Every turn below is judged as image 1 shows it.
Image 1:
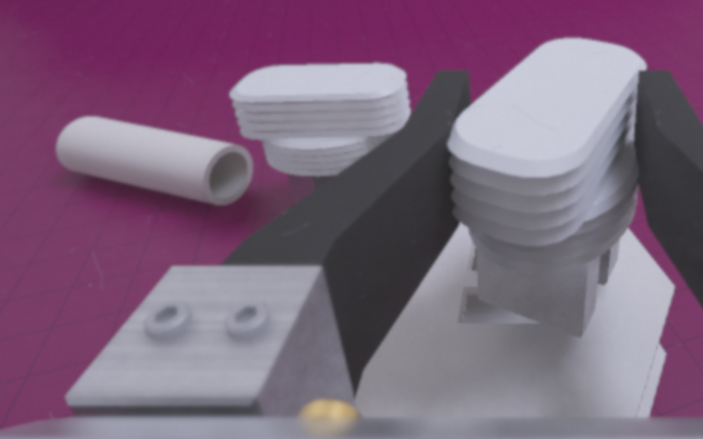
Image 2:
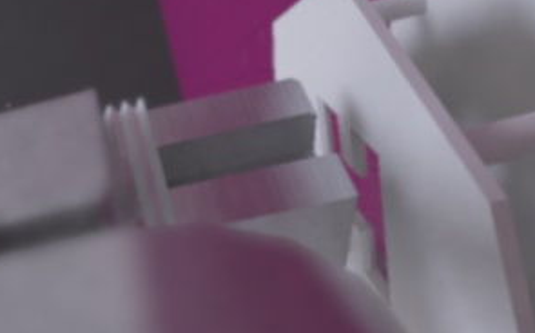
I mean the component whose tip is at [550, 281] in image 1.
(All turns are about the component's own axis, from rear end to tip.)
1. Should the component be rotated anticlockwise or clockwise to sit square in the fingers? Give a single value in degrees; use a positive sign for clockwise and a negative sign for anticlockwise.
-23
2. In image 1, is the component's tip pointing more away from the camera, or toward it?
away
